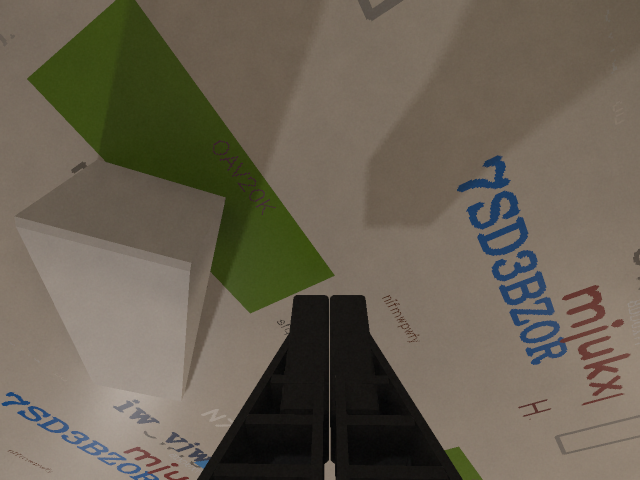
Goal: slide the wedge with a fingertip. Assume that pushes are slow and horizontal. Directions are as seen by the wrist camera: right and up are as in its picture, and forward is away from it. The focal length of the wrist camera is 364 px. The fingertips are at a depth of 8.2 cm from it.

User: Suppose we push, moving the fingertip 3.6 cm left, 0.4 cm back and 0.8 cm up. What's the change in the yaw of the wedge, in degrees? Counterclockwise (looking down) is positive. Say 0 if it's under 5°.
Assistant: 20

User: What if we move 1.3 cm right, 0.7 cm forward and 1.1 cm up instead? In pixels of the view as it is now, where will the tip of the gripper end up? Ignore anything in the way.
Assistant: (380, 267)
